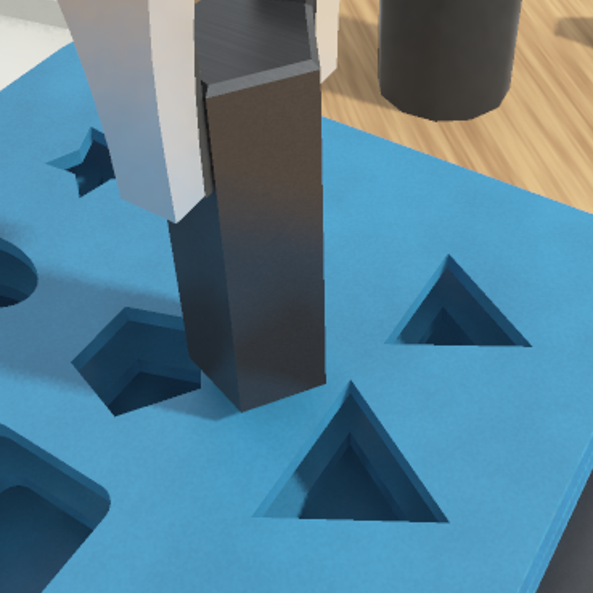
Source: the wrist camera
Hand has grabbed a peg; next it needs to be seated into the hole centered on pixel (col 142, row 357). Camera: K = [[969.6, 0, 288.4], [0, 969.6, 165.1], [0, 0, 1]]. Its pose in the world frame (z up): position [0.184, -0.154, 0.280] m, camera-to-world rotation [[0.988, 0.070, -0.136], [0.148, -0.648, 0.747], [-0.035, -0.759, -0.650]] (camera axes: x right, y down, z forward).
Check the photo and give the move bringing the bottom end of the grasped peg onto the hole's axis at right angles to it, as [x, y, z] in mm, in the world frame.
[-24.9, -0.6, 0.0]
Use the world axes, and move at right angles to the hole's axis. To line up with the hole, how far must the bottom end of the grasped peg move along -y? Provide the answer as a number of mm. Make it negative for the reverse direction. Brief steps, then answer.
Move right ≈ -23.7 mm, along [0.94, 0.33, 0.00]
Move to the far side ≈ 7.6 mm, along [-0.33, 0.94, 0.00]
y: -23.7 × 0.33 + 7.6 × 0.94 = -0.7 mm
=> 0.7
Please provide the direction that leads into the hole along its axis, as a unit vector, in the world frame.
[0.00, 0.00, -1.00]
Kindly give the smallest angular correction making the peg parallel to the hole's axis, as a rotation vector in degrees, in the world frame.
[0, 0, 0]
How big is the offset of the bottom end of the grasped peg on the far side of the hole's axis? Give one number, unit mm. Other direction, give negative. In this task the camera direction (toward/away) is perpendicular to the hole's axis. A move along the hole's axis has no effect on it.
-7.6
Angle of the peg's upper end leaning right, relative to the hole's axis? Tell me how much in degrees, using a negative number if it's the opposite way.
0
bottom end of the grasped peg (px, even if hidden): [263, 356]
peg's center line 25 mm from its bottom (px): [256, 269]
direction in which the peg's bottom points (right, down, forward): [0.04, 0.76, 0.65]
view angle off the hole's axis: 39°
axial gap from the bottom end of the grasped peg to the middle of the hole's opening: 3.5 mm
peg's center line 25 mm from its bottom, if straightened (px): [256, 269]
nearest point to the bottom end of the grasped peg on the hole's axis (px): [140, 346]
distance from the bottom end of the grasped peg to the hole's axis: 24.9 mm
